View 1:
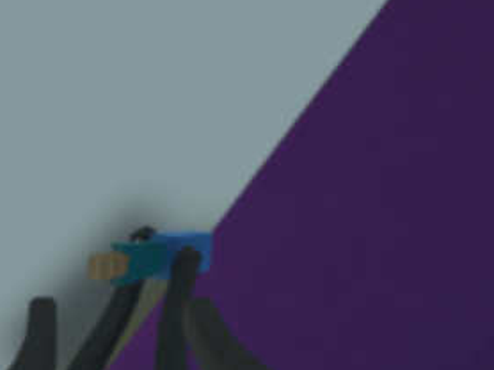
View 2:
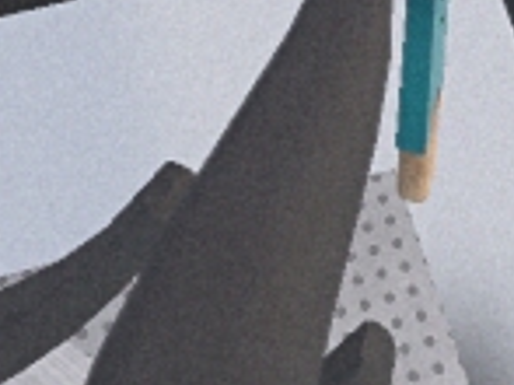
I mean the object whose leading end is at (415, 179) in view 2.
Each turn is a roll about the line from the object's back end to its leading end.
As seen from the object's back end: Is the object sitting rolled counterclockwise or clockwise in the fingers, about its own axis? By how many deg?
16° clockwise
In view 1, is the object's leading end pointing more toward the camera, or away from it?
toward
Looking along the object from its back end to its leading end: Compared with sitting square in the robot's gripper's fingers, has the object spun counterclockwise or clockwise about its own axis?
clockwise
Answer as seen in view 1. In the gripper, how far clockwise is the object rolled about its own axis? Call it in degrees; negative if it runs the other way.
-16
